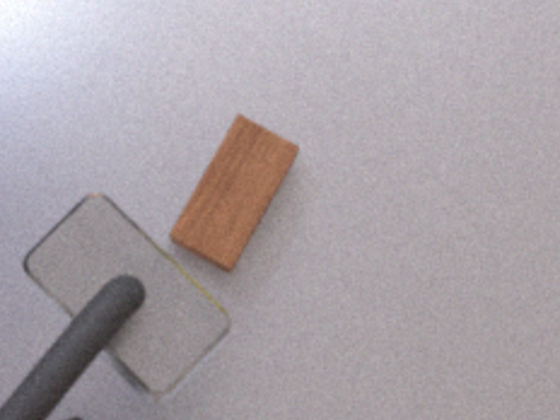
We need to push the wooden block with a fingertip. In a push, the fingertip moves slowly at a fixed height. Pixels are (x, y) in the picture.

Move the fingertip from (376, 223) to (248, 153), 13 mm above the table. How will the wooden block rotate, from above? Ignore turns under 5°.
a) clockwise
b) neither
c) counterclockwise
c
